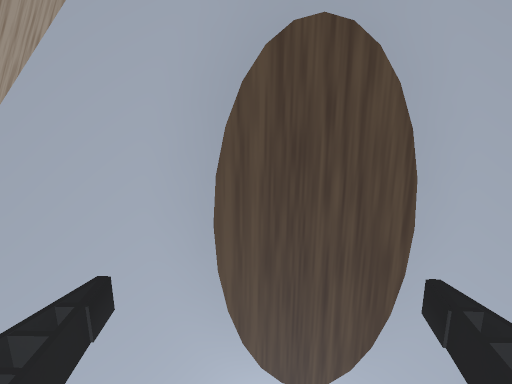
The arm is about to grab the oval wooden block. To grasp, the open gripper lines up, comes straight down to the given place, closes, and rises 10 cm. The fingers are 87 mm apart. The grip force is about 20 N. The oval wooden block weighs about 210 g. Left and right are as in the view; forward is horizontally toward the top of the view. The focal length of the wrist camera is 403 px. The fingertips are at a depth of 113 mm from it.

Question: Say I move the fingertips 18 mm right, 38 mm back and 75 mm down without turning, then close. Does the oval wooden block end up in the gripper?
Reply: Yes.

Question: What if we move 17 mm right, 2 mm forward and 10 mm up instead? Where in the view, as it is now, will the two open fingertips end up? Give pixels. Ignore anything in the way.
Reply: [161, 307] and [506, 311]

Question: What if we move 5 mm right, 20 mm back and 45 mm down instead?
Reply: [171, 279] and [388, 281]

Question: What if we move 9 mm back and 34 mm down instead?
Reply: [149, 265] and [386, 267]

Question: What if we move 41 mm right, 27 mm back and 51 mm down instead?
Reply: [261, 286] and [471, 288]

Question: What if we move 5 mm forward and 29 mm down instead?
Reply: [141, 236] and [392, 238]

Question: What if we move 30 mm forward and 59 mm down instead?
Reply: [159, 149] and [378, 148]

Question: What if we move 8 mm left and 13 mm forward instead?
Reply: [78, 252] and [397, 254]
